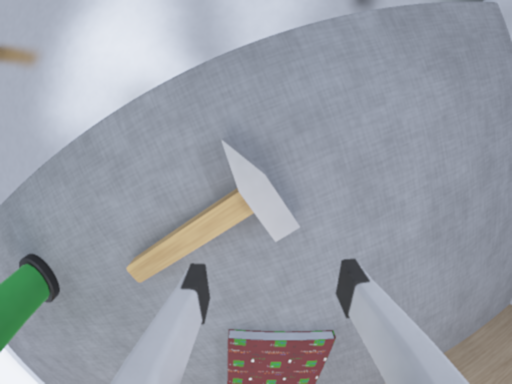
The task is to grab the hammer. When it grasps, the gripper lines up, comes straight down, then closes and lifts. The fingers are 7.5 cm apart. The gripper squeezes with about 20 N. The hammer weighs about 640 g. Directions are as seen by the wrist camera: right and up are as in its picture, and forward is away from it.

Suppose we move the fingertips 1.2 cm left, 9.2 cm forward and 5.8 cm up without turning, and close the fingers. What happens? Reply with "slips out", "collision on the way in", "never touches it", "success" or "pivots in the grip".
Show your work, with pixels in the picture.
Open fingertips: (213, 184) and (295, 182)
Their height above the table: 3.3 cm
Way in: clear.
Between the pads: nothing. They close 0.4 cm short of it.
Answer: never touches it
